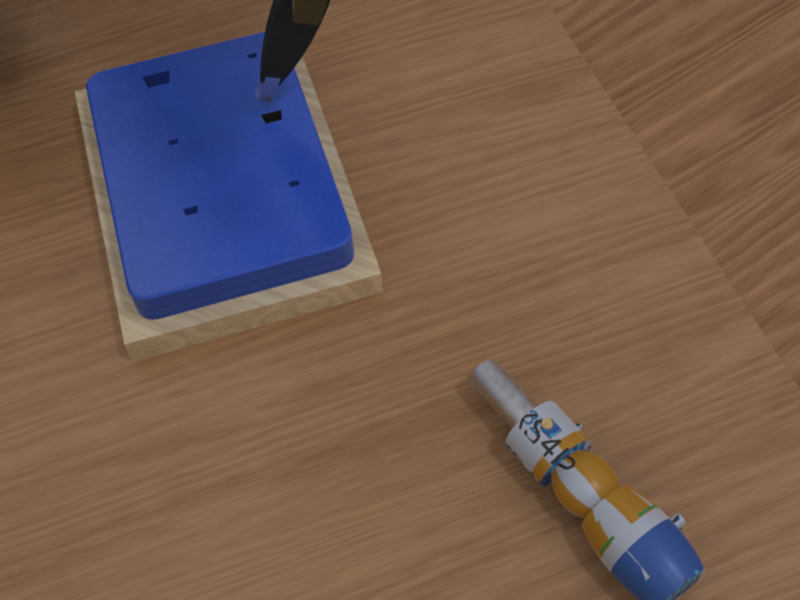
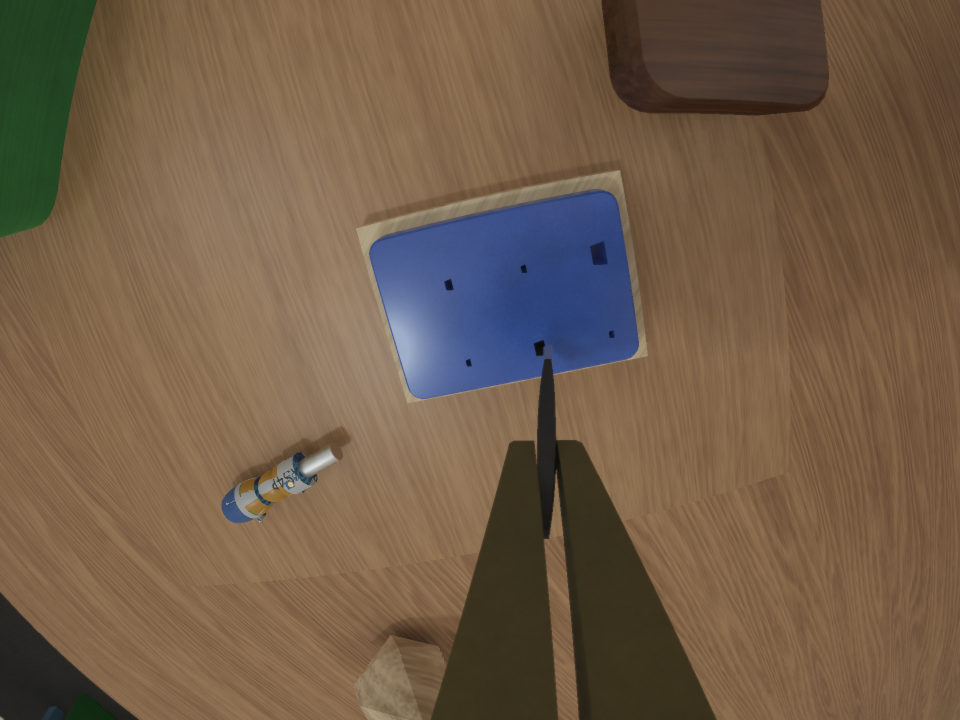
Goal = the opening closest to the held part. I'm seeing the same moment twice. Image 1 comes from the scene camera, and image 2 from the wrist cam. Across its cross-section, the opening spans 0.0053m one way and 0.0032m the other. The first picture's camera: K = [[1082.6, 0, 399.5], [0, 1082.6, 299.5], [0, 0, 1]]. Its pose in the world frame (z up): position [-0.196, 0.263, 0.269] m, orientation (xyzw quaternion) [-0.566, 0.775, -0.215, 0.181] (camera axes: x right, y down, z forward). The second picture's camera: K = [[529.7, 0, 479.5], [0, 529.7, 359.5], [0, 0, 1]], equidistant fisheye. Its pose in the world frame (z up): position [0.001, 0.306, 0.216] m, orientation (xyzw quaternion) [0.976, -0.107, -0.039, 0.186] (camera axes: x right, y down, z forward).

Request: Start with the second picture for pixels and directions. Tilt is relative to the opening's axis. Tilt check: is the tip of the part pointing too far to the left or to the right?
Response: right
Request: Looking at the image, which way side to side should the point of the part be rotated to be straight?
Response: Left
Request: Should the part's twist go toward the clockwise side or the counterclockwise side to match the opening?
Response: counterclockwise
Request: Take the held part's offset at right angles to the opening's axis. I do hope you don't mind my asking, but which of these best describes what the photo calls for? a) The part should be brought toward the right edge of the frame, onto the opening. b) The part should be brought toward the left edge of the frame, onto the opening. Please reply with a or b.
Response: b
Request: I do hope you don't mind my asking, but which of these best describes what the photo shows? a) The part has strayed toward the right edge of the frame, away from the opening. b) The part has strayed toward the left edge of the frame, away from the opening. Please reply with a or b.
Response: a
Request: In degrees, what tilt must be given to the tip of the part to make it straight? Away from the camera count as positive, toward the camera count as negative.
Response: +21.0°
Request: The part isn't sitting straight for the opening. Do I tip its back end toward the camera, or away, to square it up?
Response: Toward
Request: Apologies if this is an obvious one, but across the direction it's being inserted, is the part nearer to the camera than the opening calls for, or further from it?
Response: nearer
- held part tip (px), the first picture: (263, 97)
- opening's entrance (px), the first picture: (272, 116)
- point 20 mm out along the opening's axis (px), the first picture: (261, 61)
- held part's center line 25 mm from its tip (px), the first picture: (289, 31)
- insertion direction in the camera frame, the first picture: [0.04, 0.54, 0.84]
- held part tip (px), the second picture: (548, 350)
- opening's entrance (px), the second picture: (540, 348)
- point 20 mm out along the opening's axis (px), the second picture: (544, 373)
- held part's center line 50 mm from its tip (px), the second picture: (545, 489)
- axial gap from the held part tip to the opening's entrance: 5.3 mm
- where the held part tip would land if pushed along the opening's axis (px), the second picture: (546, 344)
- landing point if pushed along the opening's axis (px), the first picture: (266, 111)
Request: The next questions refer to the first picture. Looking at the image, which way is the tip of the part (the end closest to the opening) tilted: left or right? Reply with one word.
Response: left
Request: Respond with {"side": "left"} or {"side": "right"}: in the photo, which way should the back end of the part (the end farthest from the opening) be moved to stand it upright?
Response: {"side": "left"}
